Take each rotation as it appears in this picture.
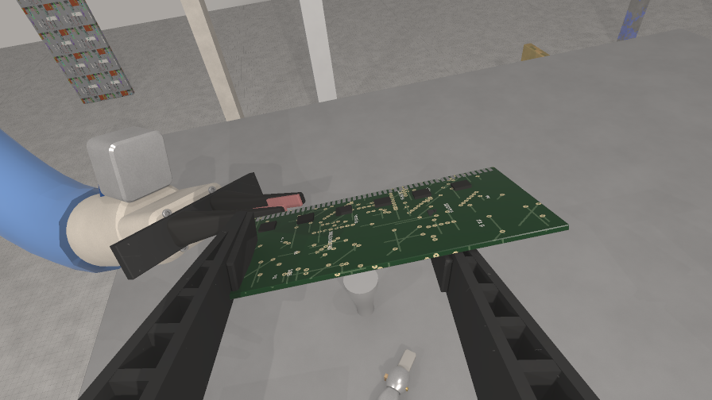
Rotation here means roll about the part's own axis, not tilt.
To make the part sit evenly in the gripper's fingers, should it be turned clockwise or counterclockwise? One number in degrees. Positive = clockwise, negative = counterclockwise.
12.2
